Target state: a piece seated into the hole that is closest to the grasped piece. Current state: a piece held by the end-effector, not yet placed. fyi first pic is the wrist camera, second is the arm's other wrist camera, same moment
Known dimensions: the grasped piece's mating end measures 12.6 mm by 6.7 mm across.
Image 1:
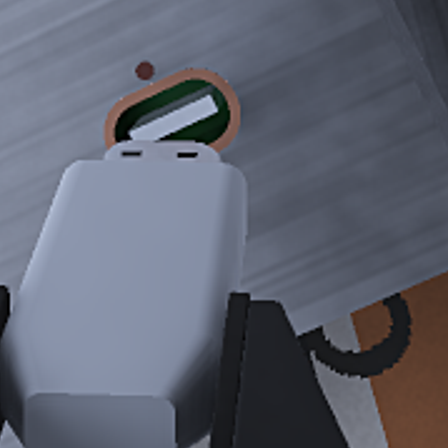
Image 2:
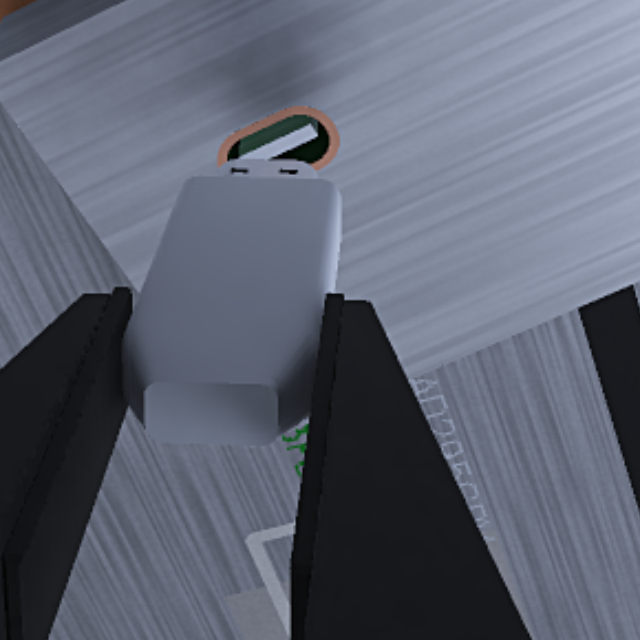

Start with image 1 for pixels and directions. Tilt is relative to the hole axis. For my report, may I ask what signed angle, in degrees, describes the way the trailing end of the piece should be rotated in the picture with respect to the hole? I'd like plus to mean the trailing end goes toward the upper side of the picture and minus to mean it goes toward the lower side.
+9°
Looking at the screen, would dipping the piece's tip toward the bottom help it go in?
Yes
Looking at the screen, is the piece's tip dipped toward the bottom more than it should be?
No
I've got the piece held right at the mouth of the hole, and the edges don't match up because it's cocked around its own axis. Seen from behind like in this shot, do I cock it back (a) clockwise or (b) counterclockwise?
b
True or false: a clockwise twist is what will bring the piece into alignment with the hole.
False
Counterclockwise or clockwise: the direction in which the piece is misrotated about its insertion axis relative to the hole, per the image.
clockwise
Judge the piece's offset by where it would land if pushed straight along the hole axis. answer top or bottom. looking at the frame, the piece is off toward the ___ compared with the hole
bottom
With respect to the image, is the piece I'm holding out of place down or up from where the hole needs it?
down
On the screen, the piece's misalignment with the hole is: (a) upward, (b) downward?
(b) downward
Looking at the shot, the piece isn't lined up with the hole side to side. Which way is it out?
Right
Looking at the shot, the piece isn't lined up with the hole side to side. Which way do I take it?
Left
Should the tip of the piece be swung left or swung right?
It should be swung right.
